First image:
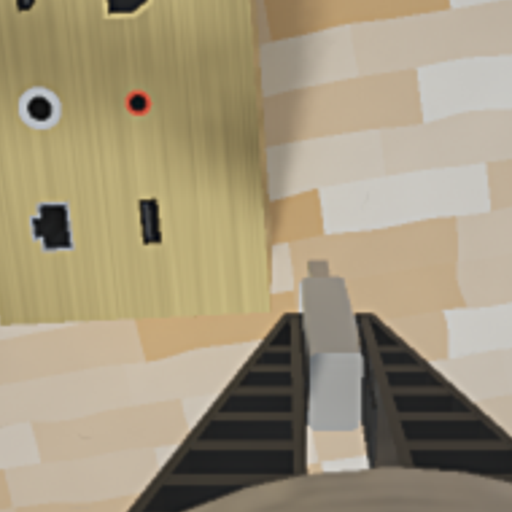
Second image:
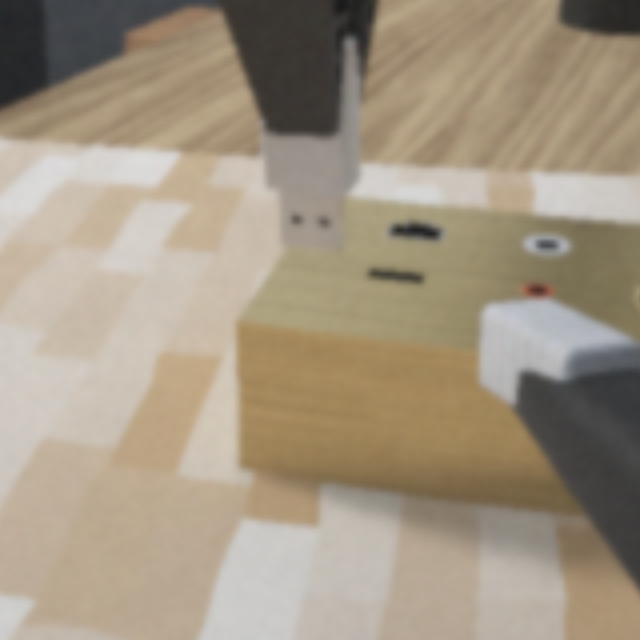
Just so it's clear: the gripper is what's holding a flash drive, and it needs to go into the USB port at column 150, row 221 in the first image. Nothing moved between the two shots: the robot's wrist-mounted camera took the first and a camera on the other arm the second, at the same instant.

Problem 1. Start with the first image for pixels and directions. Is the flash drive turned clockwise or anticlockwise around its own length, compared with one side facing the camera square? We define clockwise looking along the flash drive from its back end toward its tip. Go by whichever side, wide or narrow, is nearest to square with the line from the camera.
clockwise

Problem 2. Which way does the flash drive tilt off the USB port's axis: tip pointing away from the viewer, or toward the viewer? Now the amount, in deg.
toward, 2 degrees

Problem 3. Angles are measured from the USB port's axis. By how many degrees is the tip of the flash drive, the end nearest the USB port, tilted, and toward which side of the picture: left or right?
2° to the left

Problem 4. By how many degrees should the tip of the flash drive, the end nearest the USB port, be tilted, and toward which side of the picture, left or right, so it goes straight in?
2° to the right

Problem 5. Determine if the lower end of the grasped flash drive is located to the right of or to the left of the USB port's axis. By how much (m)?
right, 0.0431 m

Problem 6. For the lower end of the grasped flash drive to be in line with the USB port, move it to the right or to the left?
left
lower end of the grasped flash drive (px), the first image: [317, 283]
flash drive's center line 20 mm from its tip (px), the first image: [325, 331]
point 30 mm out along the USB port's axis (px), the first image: [123, 269]
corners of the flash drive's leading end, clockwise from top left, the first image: [307, 259], [327, 259], [326, 307], [307, 307]
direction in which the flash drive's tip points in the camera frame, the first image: [-0.03, -0.23, 0.97]
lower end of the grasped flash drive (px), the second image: [314, 243]
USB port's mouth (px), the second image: [395, 275]
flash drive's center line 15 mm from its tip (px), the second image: [312, 169]
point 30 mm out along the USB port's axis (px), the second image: [400, 150]
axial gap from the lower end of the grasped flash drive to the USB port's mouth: 0.0254 m
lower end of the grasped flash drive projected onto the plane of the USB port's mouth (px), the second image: [312, 362]
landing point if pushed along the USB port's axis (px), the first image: [312, 241]
